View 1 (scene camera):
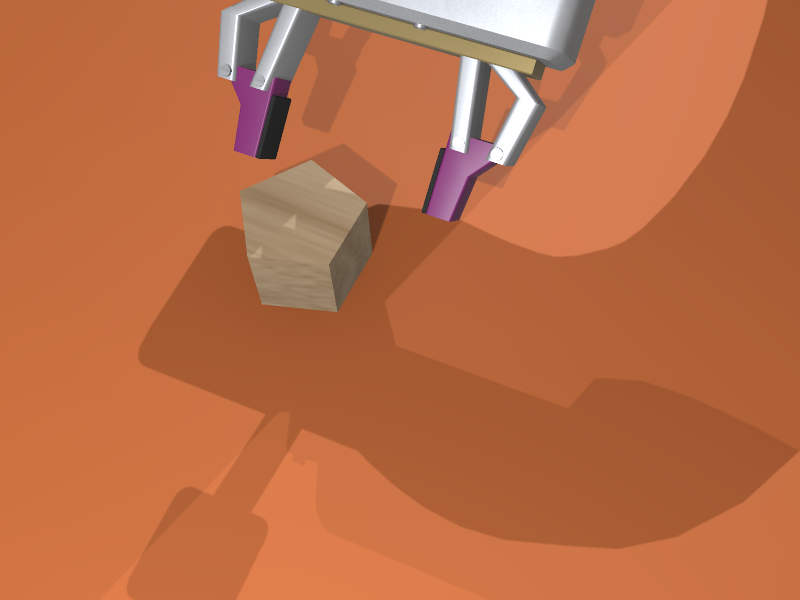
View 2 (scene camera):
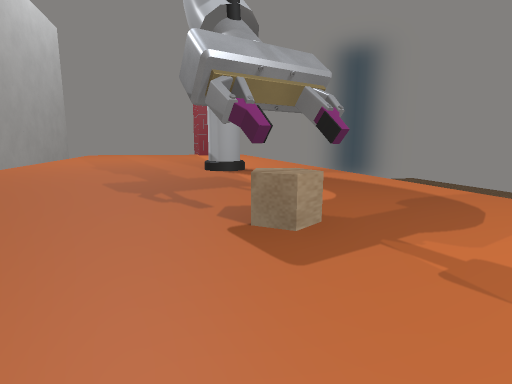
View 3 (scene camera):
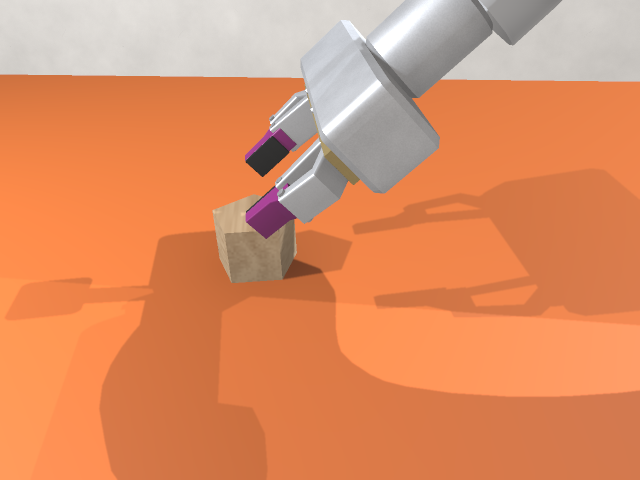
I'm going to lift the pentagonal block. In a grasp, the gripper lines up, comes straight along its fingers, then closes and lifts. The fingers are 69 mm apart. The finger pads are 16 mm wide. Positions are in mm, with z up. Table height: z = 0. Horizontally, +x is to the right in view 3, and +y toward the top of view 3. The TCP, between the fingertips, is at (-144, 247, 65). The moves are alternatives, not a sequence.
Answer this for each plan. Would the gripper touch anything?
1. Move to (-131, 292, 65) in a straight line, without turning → No.
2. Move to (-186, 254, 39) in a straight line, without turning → No.
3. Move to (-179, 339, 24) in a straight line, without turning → Yes.
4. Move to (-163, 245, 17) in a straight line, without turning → Yes.
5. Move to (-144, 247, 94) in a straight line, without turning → No.
